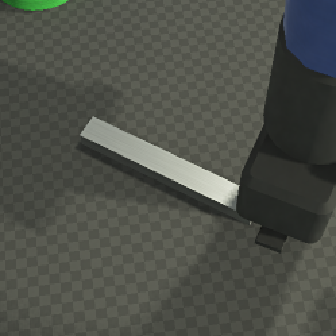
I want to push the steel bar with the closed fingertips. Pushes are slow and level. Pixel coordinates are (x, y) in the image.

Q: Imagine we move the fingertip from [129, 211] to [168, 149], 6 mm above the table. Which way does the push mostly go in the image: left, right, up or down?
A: up

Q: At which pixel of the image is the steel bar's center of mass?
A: [169, 169]

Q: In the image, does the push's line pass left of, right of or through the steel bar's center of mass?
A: Left of it

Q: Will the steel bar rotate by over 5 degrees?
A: Yes.
